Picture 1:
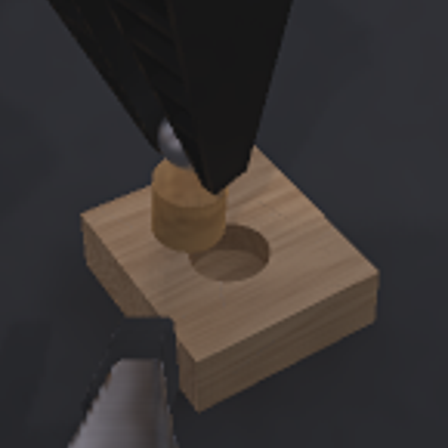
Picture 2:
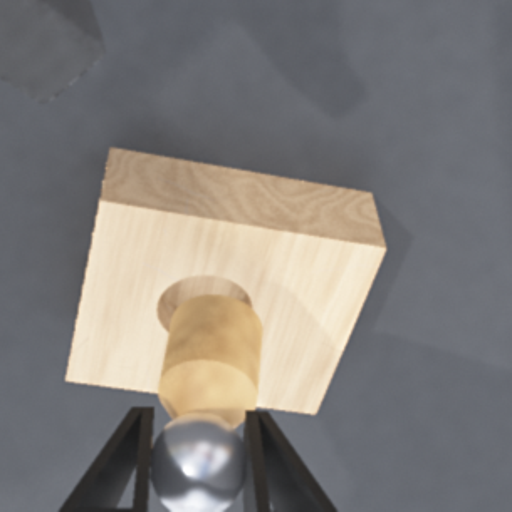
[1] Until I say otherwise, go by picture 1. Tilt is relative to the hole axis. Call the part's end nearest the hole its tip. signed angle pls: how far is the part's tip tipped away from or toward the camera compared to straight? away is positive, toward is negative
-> +4.6°
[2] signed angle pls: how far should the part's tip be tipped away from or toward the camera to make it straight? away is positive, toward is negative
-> -4.6°
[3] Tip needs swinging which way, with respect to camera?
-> Toward the camera.
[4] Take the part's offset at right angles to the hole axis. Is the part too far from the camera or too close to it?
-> Too close to the camera, by 4.3 mm.
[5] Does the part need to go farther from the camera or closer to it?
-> Farther from the camera, by 4.3 mm.
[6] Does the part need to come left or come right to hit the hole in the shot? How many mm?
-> Right, 7.6 mm
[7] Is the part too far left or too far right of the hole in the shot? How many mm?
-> Left, 7.6 mm
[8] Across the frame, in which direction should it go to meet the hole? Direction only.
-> right
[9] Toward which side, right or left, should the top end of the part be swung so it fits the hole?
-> left
